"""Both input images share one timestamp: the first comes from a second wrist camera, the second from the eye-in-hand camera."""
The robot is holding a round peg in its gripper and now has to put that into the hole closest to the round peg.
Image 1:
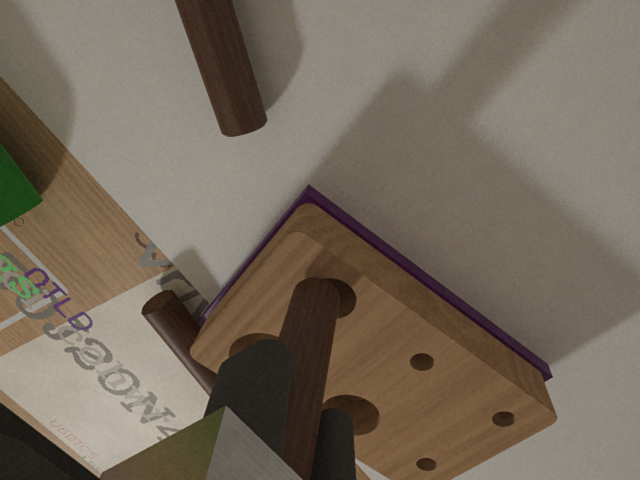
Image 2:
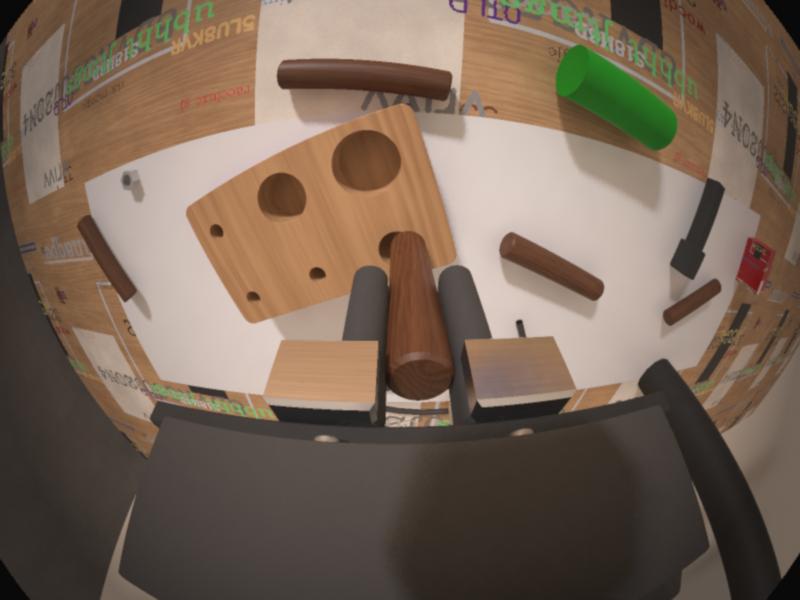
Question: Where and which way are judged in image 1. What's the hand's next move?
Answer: Move the round peg 4.9 mm right and 2.1 mm to the far side. Then push it straight in.
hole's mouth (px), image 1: (331, 299)
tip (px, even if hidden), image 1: (316, 295)
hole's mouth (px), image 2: (397, 249)
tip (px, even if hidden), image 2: (408, 246)
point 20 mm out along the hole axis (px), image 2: (397, 267)
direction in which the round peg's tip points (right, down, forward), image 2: [0.00, -0.53, 0.85]
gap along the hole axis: 2.3 mm
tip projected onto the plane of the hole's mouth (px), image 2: (408, 244)
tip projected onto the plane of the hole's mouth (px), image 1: (317, 291)
